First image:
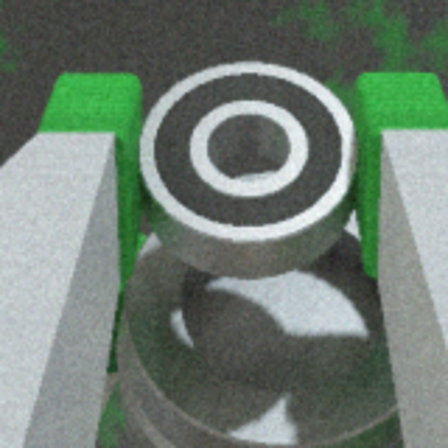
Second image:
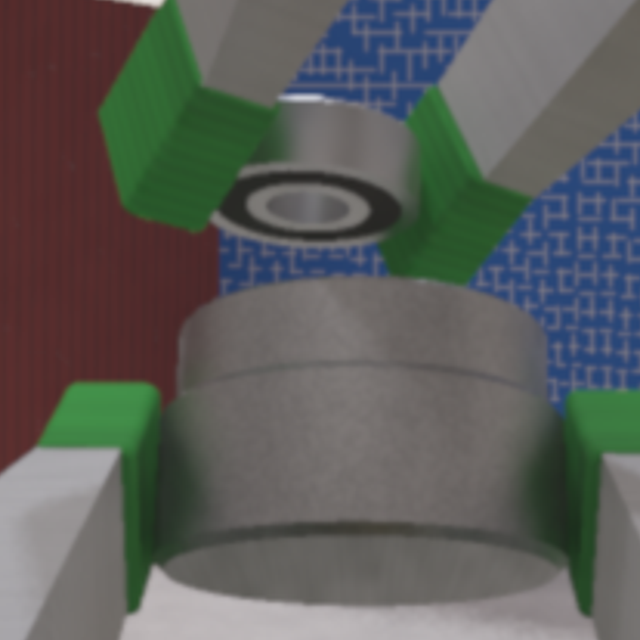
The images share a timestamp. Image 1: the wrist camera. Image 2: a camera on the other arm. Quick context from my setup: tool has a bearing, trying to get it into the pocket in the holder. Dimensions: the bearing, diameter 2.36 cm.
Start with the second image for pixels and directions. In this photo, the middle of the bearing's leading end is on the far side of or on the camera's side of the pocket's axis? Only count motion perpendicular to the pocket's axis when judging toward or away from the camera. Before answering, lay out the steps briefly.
The second image: leading end at [308, 208], pocket at [364, 340]
The first image: leading end at [248, 185], pocket at [285, 297]
Let g be the gap along the axis, d the offset away from the second image's camera, and s the offset to the right in the second image
s ≈ -6.1 mm
In the second image it looks 14.0 mm out along the axis: 0.95 g - 0.32 d - 0.01 s = 14.0
In the first image it looks 12.0 mm out along the axis: 0.53 g + 0.72 d - 0.44 s = 12.0
Solving: g = 15.2 mm, d = 1.7 mm
=> Far side

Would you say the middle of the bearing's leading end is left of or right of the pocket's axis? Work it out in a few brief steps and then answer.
Leading end at [308, 208], pocket at [364, 340]
Gap along the axis ≈ 15.3 mm
Pushed straight in, it lands at [304, 344]
Its miss has a component of 59.6 px left
Scale that way ≈ 9.75 px/mm
Offset = 59.6 / 9.75 = 6.1 mm
=> Left
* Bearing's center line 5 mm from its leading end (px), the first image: [248, 159]
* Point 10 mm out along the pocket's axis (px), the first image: [286, 248]
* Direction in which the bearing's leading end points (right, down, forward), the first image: [-0.04, 0.65, 0.76]
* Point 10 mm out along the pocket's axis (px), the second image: [365, 249]
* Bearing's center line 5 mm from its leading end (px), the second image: [310, 164]
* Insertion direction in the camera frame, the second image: [0.00, 0.94, -0.33]
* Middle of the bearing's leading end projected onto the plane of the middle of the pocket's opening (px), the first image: [249, 263]
